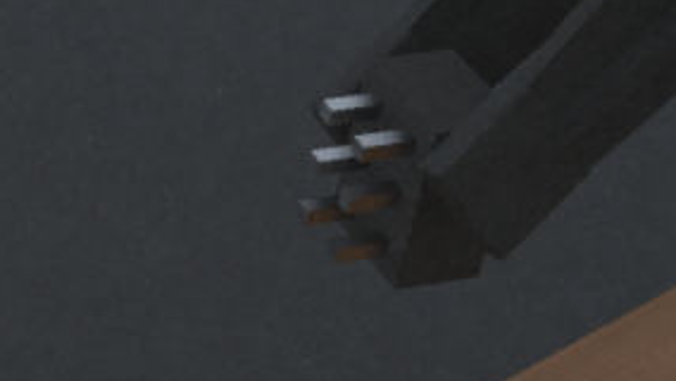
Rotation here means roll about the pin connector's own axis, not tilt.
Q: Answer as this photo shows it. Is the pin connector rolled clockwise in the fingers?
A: Yes
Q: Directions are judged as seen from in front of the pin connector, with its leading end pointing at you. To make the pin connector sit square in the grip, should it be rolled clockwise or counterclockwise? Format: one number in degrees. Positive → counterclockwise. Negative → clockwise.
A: 18
